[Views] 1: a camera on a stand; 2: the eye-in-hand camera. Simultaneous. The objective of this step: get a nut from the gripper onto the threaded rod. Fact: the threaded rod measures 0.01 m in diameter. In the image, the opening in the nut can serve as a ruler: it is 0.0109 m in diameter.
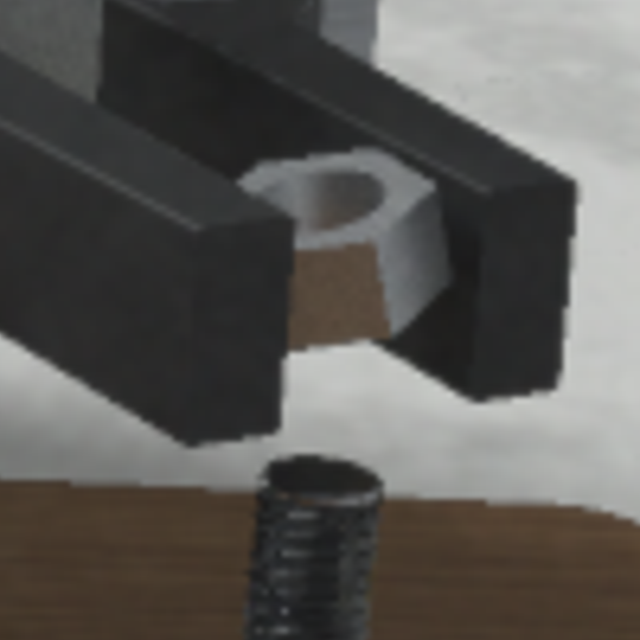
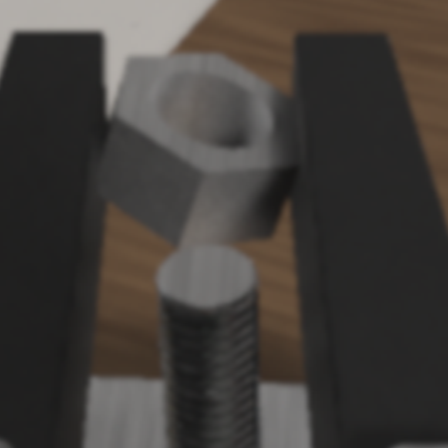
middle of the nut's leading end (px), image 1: (333, 300)
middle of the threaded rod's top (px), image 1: (322, 476)
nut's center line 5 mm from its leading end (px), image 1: (323, 242)
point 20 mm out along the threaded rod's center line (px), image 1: (350, 228)
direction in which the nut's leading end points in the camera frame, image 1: [0.16, 0.89, 0.42]
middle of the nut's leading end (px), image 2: (185, 185)
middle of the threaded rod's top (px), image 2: (207, 274)
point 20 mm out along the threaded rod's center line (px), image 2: (200, 97)
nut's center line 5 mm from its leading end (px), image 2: (200, 141)
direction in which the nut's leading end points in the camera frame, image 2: [-0.25, 0.83, 0.50]
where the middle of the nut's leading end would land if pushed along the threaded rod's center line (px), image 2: (190, 298)
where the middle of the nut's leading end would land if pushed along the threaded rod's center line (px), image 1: (315, 458)
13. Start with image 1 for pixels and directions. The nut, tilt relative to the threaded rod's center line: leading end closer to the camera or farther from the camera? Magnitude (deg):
farther, 9°
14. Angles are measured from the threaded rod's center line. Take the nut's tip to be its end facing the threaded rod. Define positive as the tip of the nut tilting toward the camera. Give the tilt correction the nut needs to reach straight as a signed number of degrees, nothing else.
9
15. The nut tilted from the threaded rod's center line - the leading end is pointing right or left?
right
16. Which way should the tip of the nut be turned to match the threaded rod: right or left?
Left
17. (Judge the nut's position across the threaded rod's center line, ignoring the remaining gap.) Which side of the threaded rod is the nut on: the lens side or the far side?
the far side
